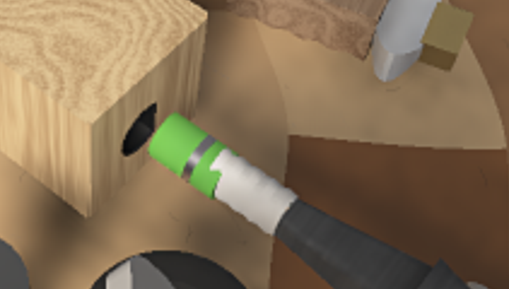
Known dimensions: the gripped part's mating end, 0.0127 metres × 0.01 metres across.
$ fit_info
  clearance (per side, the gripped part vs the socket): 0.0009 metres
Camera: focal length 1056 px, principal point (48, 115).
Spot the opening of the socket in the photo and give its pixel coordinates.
(142, 129)
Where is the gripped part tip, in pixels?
(164, 132)
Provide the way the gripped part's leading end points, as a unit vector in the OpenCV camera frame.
[-0.76, -0.55, 0.35]
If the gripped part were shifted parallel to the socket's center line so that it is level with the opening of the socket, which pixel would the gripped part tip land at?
(142, 117)
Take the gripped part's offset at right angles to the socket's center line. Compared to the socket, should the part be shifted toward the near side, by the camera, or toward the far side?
Toward the far side, 4.9 mm.
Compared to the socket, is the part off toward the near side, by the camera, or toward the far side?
Toward the near side, 4.9 mm.
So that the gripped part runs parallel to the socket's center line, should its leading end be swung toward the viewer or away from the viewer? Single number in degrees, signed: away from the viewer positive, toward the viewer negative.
4
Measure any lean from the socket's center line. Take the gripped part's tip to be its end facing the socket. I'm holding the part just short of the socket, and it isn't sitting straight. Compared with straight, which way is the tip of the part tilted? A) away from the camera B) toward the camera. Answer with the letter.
B
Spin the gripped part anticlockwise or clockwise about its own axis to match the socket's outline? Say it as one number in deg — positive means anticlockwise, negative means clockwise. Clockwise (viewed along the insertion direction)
-5
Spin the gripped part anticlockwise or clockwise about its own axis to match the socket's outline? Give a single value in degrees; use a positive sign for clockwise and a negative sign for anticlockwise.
5
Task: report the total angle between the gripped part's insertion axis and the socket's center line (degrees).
4
